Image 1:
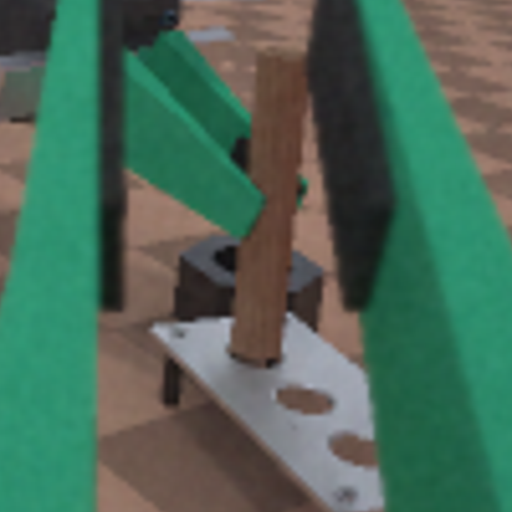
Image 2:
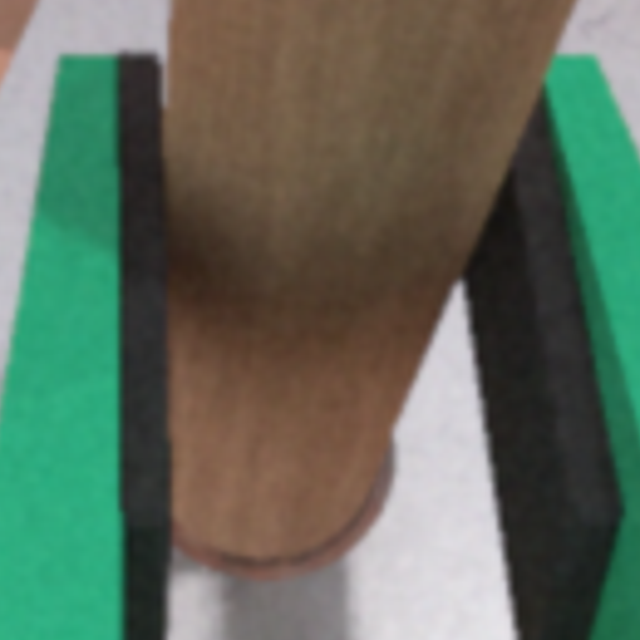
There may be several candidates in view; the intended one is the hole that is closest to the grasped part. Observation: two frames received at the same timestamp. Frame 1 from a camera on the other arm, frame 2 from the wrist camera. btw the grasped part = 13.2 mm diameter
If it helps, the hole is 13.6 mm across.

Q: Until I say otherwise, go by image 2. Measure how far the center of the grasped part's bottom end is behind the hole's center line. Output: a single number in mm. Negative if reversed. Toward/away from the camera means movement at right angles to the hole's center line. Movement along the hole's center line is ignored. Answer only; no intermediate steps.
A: -0.1
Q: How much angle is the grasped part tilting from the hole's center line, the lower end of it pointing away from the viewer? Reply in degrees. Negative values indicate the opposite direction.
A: +2.1
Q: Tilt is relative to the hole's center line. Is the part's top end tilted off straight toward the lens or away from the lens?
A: Toward the lens, 2.1 degrees.
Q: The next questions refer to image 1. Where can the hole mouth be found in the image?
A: [255, 353]
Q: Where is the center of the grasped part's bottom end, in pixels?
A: [255, 347]
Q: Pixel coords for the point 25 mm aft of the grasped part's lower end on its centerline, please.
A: [265, 254]
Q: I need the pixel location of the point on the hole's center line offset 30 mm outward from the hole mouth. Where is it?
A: [269, 243]
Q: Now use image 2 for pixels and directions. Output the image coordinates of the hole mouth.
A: [262, 448]
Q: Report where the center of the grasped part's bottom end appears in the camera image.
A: [261, 441]
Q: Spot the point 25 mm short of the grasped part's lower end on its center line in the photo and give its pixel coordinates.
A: [295, 295]
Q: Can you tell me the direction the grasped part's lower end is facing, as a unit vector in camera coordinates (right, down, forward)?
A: [0.00, 0.39, 0.92]
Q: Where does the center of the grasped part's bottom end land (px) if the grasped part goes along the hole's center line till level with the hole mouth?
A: [259, 449]
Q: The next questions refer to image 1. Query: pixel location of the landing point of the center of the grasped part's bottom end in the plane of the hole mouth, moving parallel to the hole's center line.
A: [255, 353]
